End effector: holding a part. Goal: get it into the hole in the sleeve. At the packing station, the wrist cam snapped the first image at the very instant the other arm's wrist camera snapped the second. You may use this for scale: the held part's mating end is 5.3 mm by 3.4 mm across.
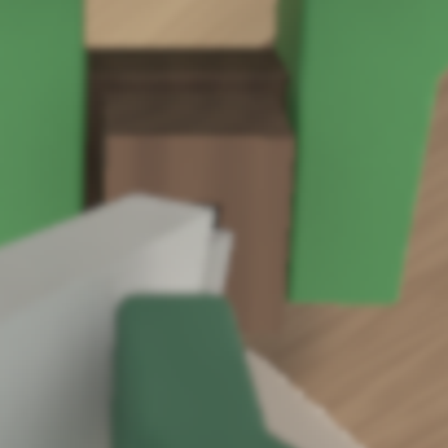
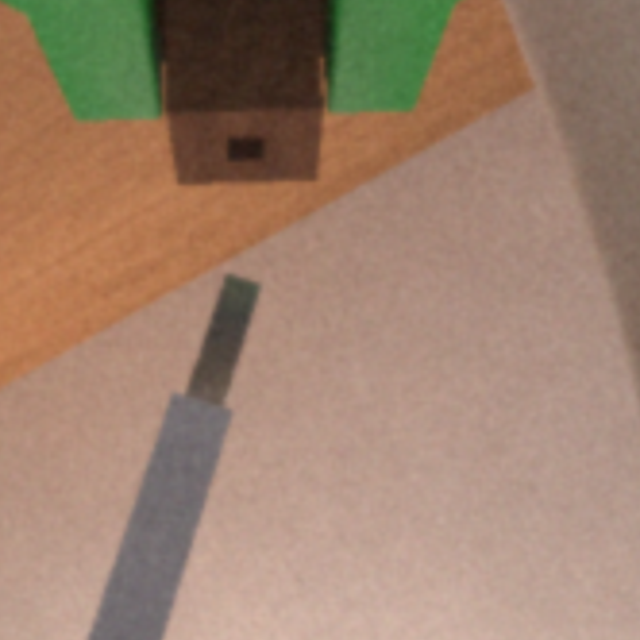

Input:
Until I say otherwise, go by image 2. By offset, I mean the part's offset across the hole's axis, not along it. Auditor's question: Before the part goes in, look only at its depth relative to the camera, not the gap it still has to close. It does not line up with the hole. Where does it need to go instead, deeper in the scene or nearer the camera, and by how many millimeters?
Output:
Deeper in the scene, 3.3 mm

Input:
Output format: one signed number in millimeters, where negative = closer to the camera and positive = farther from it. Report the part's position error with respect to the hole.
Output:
-3.3

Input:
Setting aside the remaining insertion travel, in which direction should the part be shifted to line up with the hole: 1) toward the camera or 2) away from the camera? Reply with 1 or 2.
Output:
2

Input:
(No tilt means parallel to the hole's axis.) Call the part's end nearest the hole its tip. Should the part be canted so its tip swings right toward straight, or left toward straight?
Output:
Left

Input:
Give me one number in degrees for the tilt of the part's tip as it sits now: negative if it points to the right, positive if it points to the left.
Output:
-17°

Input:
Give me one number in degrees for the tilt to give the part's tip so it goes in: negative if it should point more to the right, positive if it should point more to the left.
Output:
+17°

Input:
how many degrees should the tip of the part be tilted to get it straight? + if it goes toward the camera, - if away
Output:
+11°

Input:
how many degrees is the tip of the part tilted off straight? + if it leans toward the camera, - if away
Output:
-11°

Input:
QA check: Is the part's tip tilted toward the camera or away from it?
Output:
The tip is tilted 11° away from the camera.

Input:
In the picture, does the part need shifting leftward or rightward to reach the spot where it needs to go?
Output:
It needs shifting rightward.

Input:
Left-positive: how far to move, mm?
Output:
-0.9 mm

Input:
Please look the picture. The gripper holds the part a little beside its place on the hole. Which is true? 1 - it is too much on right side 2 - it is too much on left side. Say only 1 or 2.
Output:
2

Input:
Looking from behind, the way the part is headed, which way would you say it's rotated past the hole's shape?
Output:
Clockwise.

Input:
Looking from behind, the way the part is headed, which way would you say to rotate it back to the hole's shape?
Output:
Counterclockwise.
